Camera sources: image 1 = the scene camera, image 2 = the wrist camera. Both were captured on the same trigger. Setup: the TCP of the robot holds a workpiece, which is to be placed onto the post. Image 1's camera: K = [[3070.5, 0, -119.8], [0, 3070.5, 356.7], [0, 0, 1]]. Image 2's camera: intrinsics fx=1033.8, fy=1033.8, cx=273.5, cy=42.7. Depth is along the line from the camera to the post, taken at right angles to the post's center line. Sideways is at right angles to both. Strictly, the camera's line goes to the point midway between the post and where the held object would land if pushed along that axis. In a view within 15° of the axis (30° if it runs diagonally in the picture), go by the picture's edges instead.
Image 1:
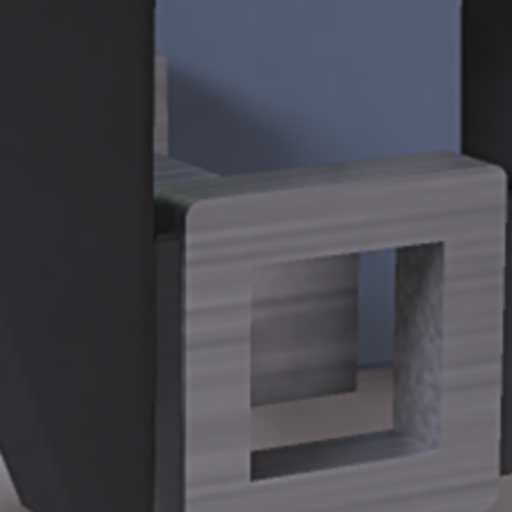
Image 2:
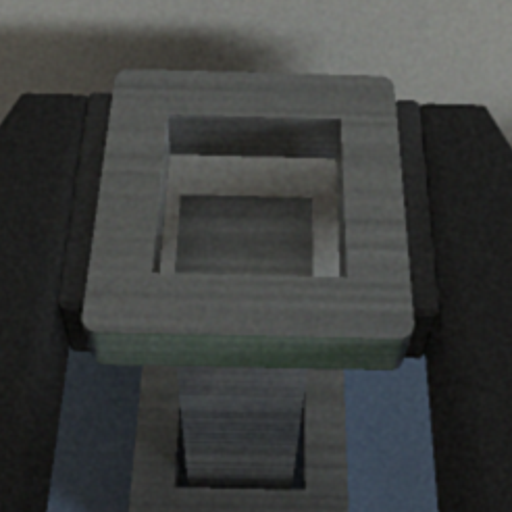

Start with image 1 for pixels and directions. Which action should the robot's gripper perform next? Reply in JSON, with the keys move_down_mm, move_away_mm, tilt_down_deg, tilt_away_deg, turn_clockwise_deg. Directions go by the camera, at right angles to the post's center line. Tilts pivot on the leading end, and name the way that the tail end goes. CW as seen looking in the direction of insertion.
{"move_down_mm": -0.9, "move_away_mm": 0.2, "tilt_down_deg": 0, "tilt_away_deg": 0, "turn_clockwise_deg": 0}

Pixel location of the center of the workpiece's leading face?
(301, 340)

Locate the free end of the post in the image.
(284, 320)

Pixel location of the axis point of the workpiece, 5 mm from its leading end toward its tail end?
(334, 354)

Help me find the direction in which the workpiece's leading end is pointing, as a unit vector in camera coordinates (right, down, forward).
[-0.38, -0.23, 0.89]

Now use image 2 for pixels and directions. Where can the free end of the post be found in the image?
(244, 254)

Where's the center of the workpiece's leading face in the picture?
(251, 229)

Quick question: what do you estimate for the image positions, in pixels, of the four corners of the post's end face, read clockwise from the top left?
(180, 194), (312, 197), (314, 320), (170, 317)

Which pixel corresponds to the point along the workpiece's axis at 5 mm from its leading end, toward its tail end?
(251, 202)

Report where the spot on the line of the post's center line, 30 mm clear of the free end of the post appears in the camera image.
(247, 66)

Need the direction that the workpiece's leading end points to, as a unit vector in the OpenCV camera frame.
[-0.03, 0.64, 0.77]

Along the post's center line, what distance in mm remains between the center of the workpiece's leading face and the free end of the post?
3.7 mm

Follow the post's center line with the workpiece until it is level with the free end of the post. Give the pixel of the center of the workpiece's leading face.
(250, 248)

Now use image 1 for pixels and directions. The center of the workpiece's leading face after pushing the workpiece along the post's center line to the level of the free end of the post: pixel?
(277, 329)

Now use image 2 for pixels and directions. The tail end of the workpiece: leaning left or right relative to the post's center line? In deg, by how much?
0°

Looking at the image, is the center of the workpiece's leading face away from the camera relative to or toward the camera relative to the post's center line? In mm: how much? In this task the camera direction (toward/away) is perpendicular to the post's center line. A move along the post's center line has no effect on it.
away, 0.7 mm
